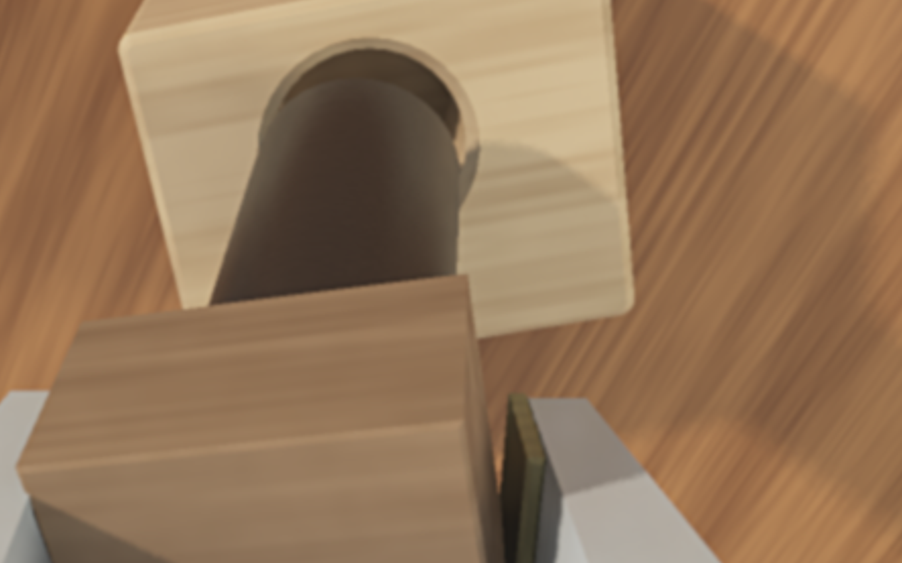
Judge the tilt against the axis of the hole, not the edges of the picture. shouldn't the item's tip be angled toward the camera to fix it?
no

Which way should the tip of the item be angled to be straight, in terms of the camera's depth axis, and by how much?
Away from the camera, 6°

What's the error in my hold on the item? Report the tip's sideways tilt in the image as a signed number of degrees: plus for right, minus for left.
5°

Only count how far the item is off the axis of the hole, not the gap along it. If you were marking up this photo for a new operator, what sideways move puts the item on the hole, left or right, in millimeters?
Right, 2 mm

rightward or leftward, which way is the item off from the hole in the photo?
leftward

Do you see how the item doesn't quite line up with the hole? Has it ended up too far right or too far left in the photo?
It's ended up too far left.
